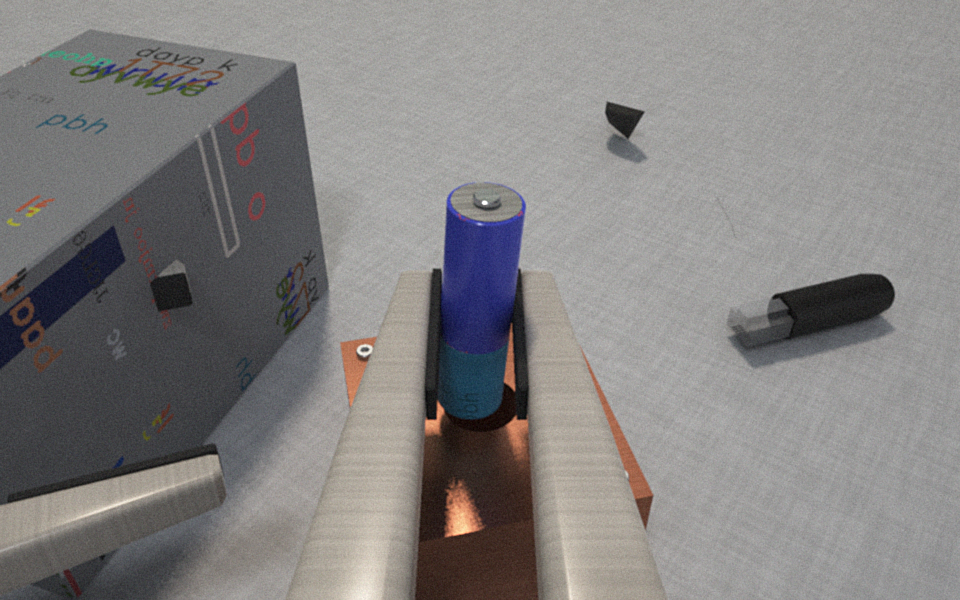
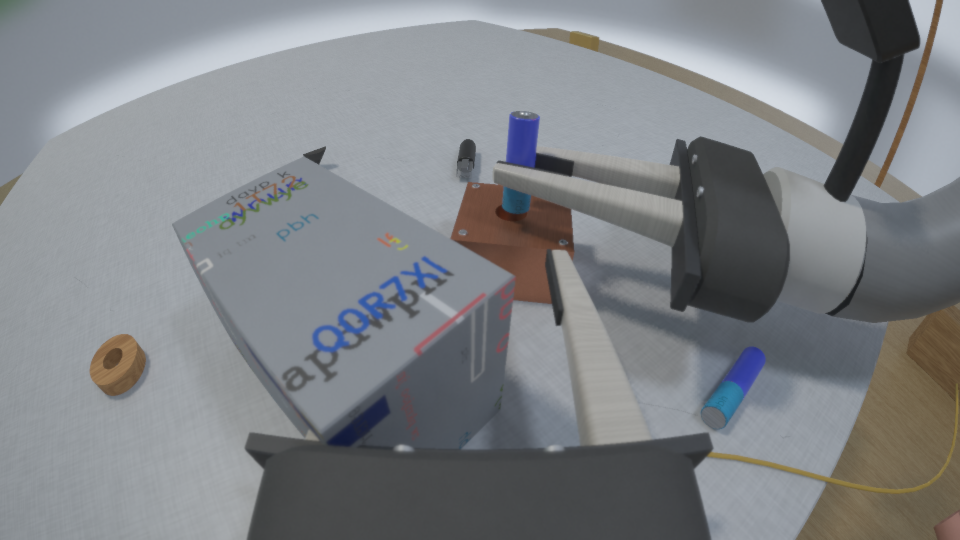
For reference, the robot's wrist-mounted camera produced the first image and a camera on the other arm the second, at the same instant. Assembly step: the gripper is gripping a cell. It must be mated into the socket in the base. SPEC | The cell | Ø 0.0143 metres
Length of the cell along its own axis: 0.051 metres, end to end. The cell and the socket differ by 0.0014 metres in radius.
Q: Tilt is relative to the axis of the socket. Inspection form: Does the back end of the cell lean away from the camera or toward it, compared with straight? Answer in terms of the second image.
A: The back end leans 4° away from the camera.
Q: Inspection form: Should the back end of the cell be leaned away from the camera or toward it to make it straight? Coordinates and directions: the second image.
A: The back end should be leaned 4° toward the camera.
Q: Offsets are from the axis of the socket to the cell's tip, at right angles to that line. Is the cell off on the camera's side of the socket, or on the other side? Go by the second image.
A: the camera's side
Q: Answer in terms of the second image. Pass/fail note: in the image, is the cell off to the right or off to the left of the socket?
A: Off to the right
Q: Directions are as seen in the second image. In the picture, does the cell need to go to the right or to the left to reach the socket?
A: It needs to go to the left.
